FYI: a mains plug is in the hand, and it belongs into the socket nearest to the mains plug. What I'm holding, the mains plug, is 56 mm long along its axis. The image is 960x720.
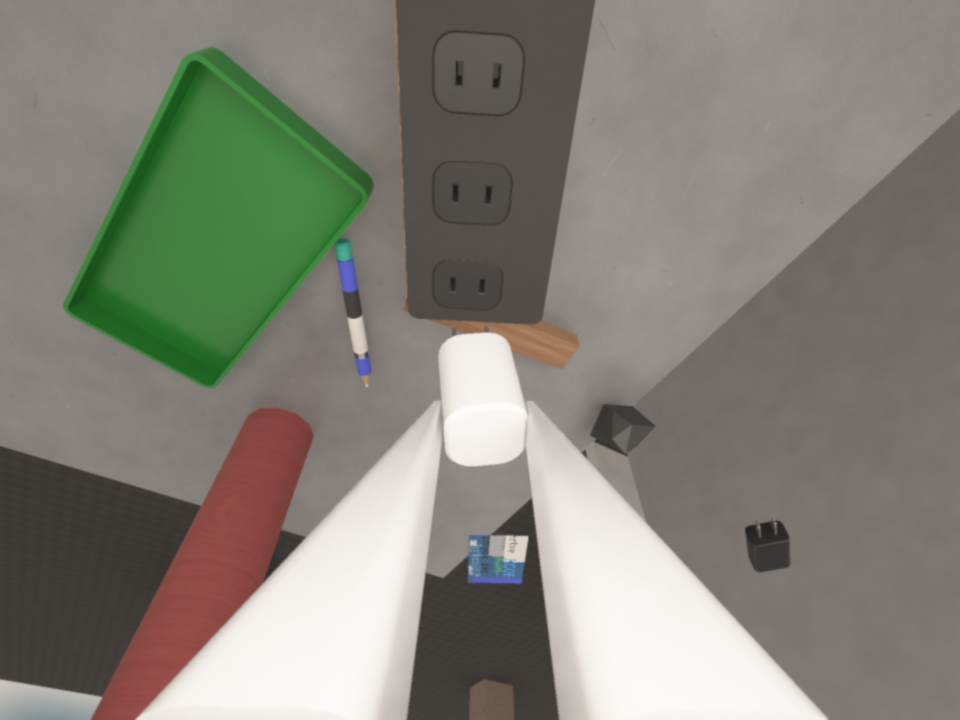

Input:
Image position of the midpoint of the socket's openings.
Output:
(467, 285)
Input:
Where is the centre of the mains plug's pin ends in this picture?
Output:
(469, 333)
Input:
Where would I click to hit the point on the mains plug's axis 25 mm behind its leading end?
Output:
(476, 374)
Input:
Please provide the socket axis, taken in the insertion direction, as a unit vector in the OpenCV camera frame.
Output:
[0.01, -0.63, 0.78]
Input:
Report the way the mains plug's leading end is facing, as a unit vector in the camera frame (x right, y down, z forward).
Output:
[-0.11, -0.63, 0.77]
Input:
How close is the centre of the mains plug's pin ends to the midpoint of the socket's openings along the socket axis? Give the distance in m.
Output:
0.0302 m
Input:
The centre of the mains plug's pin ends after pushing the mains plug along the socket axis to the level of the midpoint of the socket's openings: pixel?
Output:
(471, 292)
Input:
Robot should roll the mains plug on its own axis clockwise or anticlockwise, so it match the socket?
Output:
clockwise
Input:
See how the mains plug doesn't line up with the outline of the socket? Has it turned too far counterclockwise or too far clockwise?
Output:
counterclockwise
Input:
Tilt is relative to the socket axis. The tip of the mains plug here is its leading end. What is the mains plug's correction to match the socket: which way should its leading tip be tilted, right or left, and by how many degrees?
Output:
Right, 7 degrees
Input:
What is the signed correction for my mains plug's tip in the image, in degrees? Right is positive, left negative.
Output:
7°
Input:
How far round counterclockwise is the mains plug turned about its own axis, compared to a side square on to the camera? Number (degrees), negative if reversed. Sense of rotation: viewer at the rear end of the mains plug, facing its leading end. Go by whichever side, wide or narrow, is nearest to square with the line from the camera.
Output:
-6
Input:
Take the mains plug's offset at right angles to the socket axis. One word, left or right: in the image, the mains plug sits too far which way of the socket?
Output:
right
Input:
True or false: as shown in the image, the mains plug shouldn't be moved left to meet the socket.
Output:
False
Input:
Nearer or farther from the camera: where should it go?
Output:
nearer
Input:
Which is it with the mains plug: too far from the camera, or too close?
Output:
Too far from the camera, 3.4 mm.
